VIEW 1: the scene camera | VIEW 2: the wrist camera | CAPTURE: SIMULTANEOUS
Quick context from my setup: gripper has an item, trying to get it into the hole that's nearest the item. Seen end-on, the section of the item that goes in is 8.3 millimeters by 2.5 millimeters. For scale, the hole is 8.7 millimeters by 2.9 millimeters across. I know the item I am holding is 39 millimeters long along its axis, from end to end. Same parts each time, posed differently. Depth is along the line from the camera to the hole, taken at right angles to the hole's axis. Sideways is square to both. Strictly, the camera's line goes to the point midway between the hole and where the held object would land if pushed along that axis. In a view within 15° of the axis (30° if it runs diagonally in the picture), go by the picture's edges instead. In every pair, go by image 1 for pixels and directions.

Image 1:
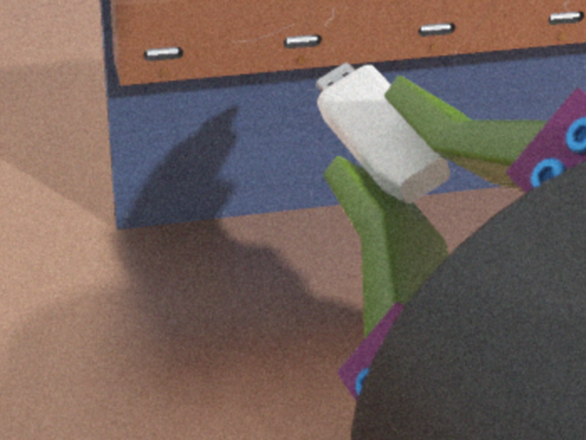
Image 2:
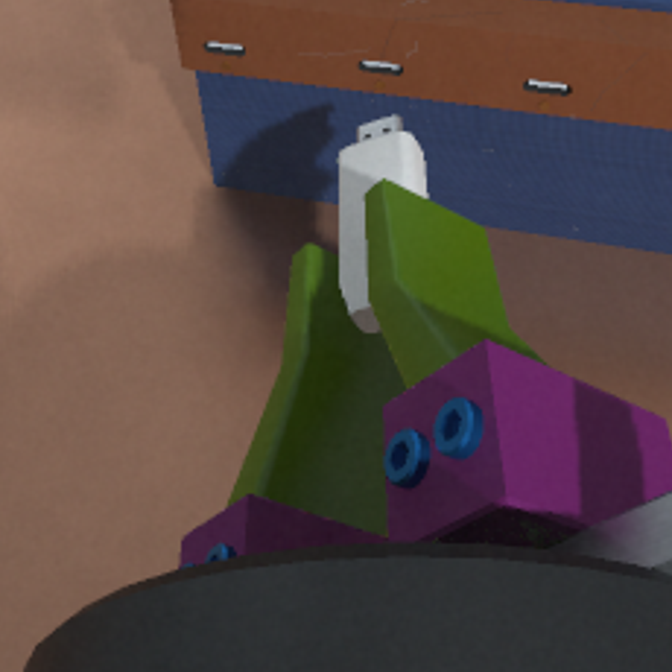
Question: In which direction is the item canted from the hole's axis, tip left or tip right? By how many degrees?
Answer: 11° left
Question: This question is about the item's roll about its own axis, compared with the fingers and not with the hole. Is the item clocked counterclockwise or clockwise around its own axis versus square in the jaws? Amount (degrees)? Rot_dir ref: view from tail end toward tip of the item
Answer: 29° clockwise
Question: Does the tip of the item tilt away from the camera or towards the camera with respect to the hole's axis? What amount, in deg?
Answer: 5° towards
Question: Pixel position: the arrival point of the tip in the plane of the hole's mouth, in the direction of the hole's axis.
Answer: [314, 36]

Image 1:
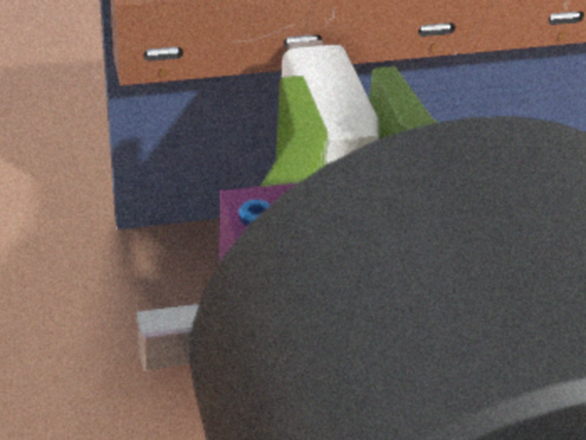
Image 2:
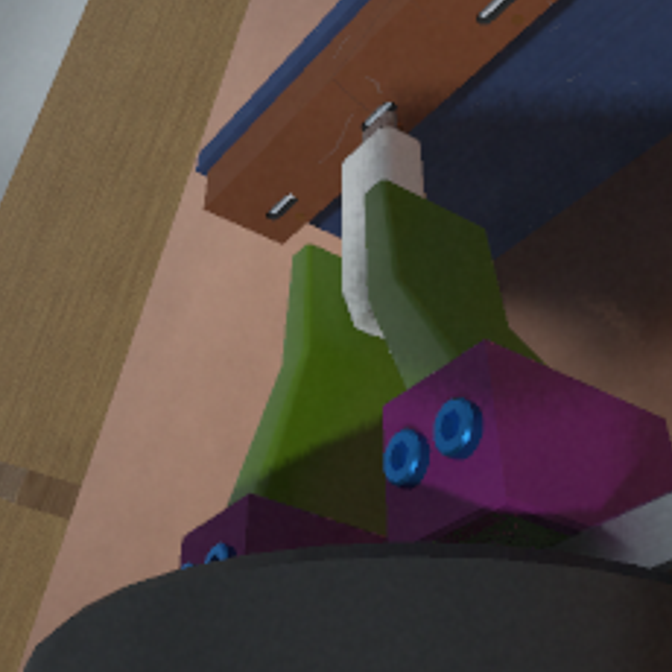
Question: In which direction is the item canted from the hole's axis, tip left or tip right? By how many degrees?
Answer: 0°
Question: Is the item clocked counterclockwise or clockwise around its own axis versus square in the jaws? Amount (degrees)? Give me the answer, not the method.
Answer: 0°
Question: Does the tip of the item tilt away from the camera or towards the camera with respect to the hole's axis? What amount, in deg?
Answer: 0°
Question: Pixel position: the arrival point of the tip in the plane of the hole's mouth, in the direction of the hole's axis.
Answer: [302, 41]

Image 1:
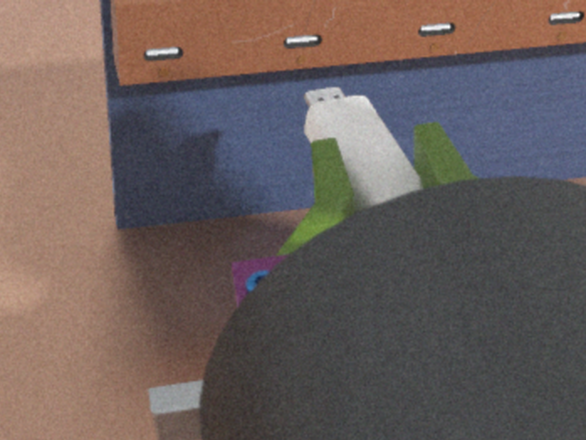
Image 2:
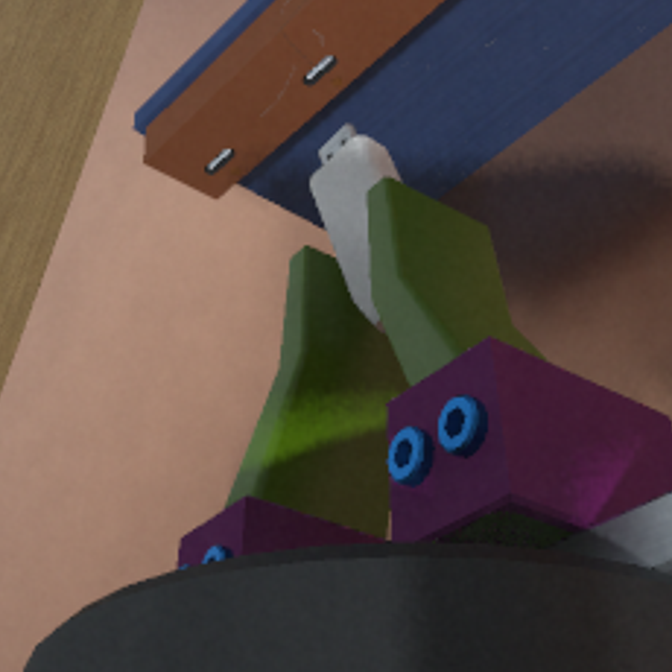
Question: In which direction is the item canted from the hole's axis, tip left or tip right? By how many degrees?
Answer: 6° left
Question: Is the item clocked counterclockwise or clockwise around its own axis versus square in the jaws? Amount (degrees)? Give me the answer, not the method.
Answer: 11° clockwise
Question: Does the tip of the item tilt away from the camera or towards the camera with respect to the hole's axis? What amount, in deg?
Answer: 9° towards
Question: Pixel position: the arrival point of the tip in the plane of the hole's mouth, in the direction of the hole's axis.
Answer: [301, 49]

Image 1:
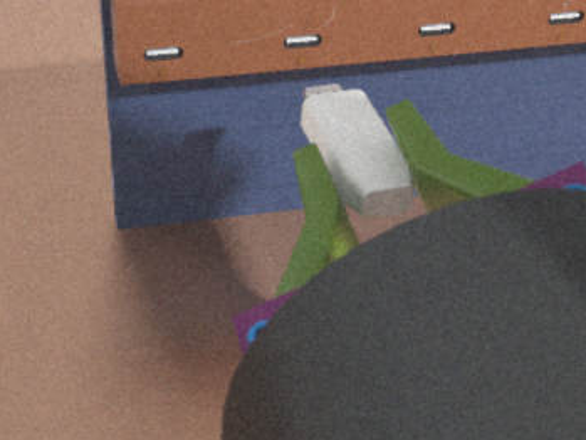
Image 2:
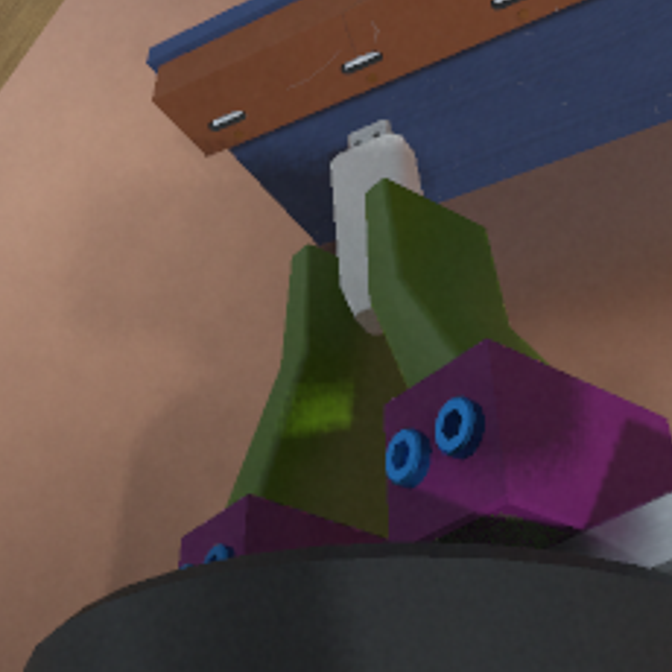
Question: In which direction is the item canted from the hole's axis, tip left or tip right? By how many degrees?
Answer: 4° left
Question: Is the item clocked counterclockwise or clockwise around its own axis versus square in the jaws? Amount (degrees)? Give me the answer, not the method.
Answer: 25° clockwise
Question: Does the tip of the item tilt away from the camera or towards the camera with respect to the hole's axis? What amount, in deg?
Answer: 2° towards
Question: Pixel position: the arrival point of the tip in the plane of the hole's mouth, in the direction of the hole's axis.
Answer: [302, 49]
